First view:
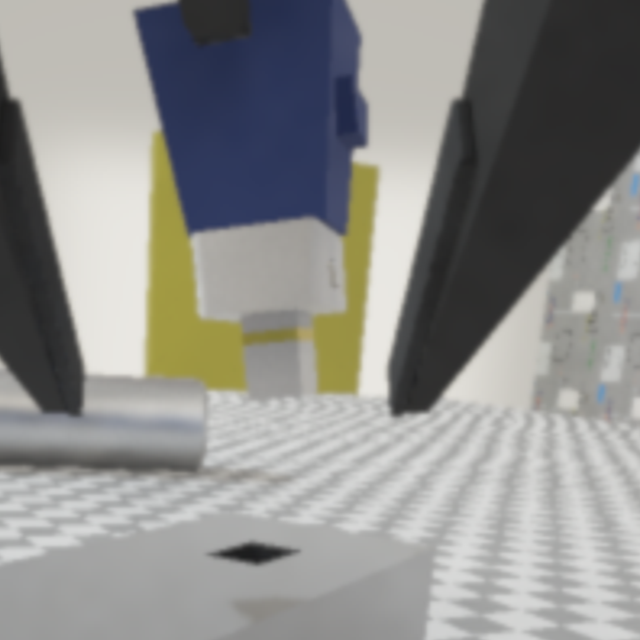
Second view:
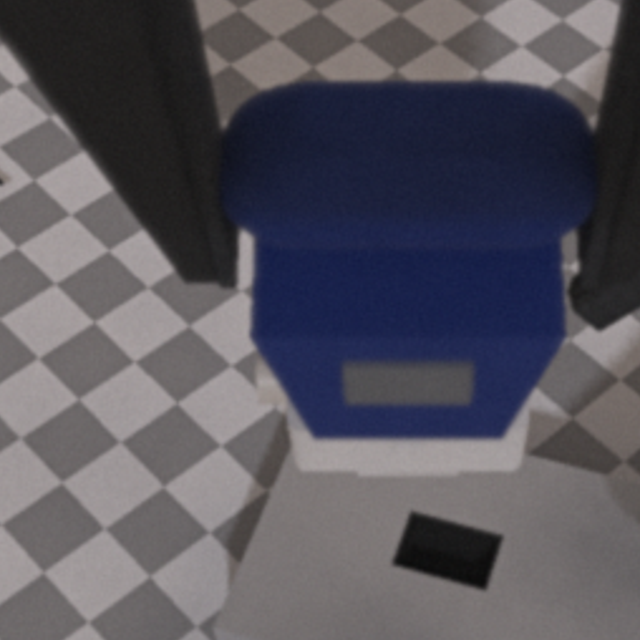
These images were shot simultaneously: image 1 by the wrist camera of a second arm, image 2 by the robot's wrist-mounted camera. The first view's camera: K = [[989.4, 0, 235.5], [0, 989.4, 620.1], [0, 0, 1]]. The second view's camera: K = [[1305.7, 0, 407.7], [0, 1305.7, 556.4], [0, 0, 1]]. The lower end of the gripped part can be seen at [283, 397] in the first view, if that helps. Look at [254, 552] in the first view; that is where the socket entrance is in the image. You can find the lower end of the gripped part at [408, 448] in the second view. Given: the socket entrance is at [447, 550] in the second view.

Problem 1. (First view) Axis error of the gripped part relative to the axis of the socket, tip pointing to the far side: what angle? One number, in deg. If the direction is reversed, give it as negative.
-2
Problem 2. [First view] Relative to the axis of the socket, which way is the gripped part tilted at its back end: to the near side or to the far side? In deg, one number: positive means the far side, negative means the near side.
+2
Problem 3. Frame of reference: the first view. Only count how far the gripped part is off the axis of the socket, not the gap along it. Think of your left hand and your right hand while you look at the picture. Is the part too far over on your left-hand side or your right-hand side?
It's too far over on the right-hand side.
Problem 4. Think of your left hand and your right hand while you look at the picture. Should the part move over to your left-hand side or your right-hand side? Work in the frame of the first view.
It should move over to the left-hand side.
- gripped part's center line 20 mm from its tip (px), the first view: [271, 236]
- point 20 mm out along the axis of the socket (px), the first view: [265, 400]
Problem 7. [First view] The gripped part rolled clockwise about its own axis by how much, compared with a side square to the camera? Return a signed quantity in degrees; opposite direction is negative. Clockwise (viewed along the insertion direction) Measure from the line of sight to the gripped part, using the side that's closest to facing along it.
+12
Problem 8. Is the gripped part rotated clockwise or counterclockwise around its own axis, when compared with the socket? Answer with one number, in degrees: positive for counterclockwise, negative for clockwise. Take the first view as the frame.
+17
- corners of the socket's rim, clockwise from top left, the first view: [209, 554], [252, 542], [298, 550], [257, 564]
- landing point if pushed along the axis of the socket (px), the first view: [272, 546]
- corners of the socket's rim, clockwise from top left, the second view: [413, 514], [499, 537], [483, 587], [395, 562]
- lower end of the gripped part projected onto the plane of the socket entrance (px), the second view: [407, 540]
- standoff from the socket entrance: 20.2 mm
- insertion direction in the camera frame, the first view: [-0.06, 0.96, 0.29]
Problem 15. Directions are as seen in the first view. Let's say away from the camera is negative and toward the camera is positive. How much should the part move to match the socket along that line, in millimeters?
+4.7 mm
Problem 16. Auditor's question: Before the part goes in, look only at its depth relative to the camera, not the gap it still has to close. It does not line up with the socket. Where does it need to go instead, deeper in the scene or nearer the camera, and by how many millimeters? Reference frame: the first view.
Nearer the camera, 4.7 mm
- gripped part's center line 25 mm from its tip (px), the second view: [408, 334]
